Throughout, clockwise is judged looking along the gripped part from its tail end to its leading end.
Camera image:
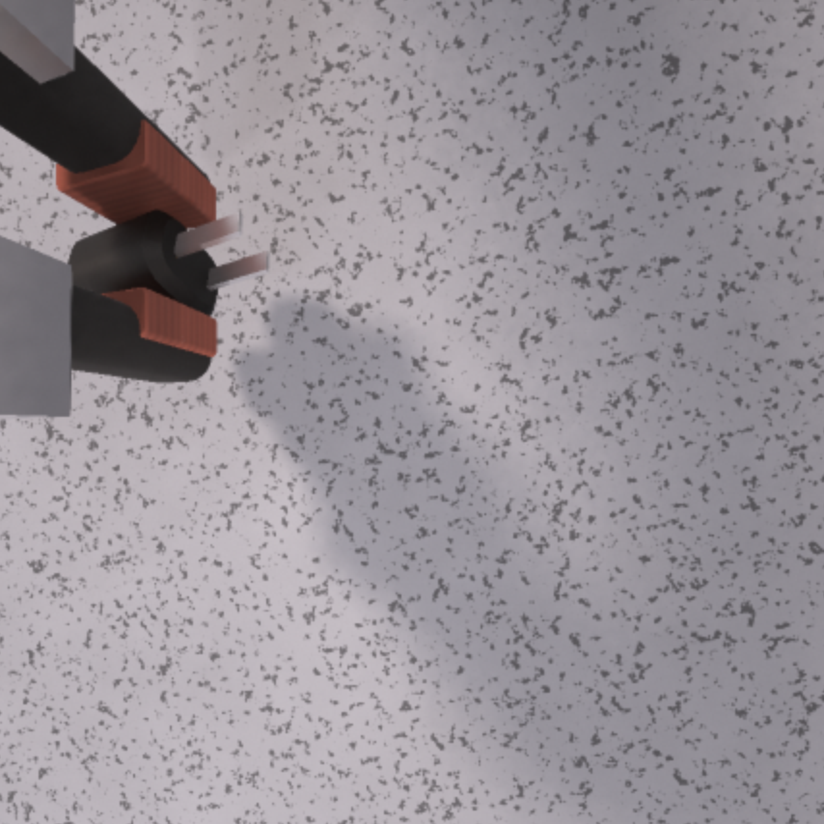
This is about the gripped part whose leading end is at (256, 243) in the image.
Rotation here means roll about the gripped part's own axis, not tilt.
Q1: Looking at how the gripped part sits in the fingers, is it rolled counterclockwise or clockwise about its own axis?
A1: counterclockwise
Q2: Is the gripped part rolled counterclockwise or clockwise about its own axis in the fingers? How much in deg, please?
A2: counterclockwise, 19°
